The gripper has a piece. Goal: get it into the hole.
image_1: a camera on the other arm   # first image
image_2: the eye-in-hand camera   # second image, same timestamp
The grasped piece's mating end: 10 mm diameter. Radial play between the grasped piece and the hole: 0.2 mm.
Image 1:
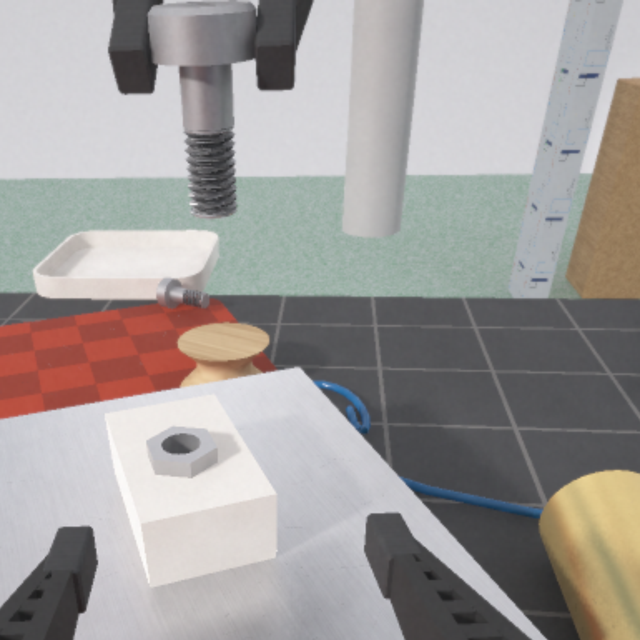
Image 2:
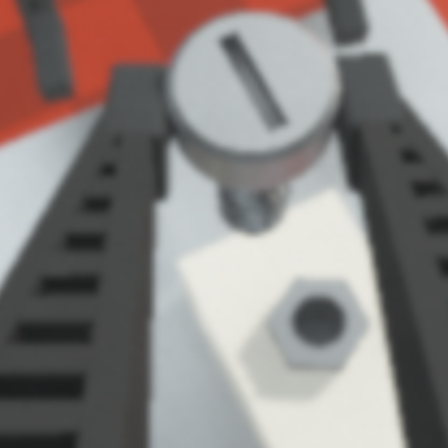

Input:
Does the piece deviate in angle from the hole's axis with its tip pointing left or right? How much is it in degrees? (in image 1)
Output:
0.4° right
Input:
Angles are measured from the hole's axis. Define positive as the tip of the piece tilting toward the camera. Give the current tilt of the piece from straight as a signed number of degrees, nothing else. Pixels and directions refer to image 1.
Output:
-2.3
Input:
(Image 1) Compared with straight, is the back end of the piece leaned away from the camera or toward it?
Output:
Toward the camera
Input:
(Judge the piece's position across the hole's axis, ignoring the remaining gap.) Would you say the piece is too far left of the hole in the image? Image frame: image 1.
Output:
No
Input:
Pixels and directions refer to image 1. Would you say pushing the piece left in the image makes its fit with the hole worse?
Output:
No
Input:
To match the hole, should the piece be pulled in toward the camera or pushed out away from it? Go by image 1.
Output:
Pushed out
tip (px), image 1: [213, 212]
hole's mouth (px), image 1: [181, 443]
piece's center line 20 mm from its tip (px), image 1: [207, 98]
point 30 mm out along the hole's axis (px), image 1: [170, 334]
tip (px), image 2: [252, 204]
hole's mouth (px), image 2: [319, 321]
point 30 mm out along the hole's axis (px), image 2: [329, 273]
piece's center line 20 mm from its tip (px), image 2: [252, 138]
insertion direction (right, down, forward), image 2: [-0.01, 0.49, 0.87]
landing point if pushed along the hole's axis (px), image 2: [252, 314]
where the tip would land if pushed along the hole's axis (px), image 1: [226, 449]
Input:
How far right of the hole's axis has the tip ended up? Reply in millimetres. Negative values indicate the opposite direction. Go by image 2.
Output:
-12
